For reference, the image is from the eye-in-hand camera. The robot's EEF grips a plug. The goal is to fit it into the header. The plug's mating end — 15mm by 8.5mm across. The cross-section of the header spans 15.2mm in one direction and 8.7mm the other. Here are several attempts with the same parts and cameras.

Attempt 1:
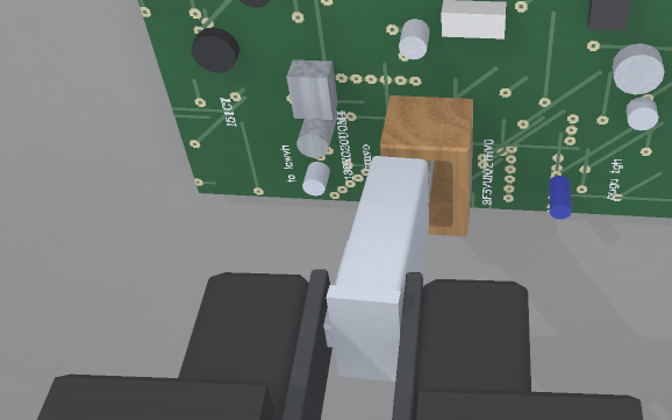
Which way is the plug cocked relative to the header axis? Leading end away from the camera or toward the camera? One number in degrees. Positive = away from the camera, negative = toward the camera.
3

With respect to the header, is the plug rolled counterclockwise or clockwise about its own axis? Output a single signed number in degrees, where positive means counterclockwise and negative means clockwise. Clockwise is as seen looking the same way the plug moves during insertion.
0

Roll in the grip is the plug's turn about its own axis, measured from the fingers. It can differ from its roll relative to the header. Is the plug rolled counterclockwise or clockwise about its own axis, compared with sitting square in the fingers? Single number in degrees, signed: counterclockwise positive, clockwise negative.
0

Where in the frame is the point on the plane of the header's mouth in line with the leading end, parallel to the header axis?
(404, 180)

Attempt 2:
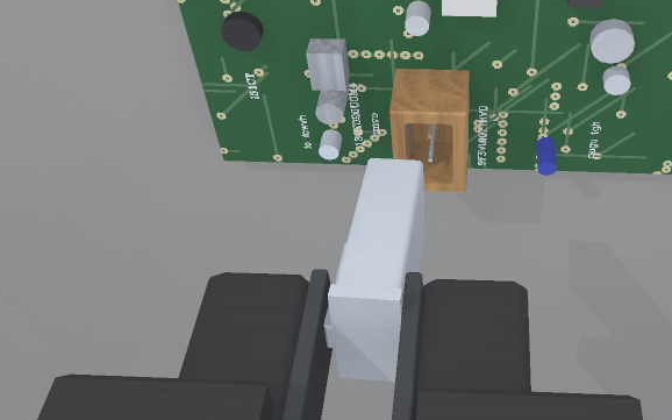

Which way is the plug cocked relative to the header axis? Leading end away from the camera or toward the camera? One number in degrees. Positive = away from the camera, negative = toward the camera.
5

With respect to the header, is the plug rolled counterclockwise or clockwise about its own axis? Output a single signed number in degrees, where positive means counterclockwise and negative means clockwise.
0

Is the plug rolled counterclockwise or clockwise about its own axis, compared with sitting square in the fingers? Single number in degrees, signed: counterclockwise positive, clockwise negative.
0

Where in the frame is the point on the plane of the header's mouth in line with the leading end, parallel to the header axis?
(408, 110)

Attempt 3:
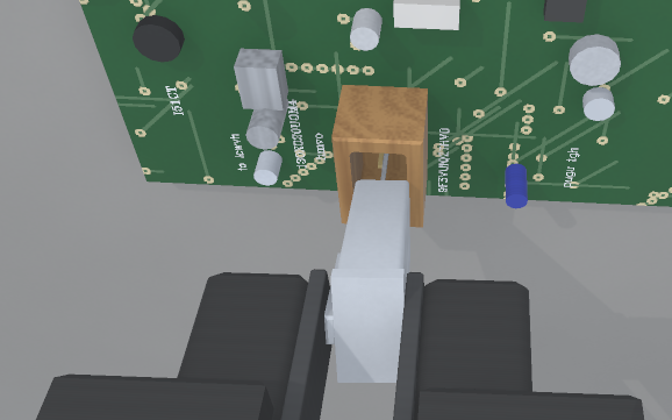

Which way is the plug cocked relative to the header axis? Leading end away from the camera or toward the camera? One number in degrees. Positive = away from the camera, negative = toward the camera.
21

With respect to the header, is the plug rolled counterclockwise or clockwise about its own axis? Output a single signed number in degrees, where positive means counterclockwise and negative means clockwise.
1

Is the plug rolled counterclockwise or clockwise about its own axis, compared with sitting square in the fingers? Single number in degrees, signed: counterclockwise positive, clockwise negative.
0

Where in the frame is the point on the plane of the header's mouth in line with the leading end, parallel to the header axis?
(385, 207)
